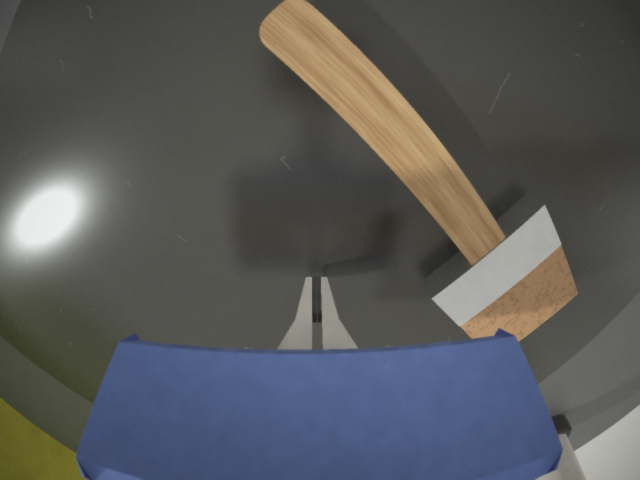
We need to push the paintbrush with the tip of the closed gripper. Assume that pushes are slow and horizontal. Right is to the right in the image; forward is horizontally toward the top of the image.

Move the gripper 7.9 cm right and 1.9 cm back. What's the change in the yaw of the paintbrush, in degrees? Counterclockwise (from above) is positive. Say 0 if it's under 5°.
9
